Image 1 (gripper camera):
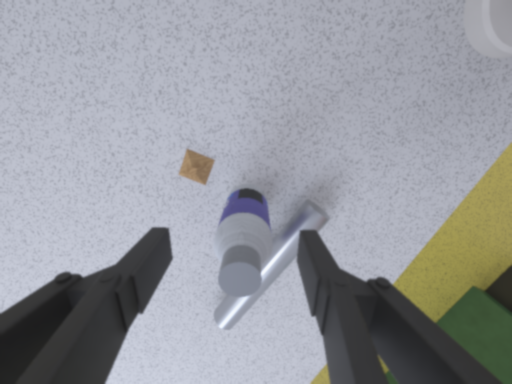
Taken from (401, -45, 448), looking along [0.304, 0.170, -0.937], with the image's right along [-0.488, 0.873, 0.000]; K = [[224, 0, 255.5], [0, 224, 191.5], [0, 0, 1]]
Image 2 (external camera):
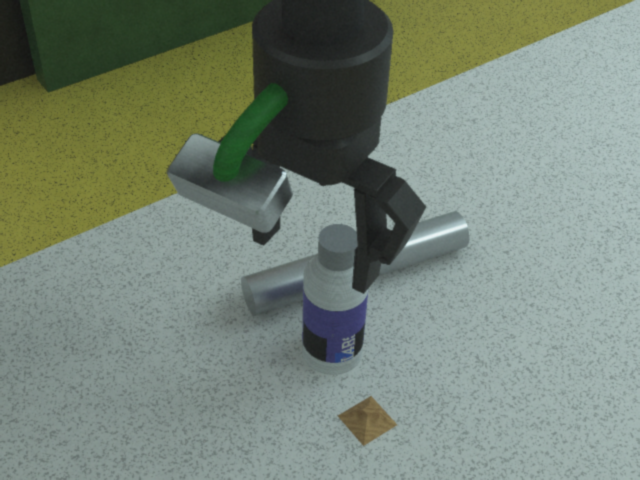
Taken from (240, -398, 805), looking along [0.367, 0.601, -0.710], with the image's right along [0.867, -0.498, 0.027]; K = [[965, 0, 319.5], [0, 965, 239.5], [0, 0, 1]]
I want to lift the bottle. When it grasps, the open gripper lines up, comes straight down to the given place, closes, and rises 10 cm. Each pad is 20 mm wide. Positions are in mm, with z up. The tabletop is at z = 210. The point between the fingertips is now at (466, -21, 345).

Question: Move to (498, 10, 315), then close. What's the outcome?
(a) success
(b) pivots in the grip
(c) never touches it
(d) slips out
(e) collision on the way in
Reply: a
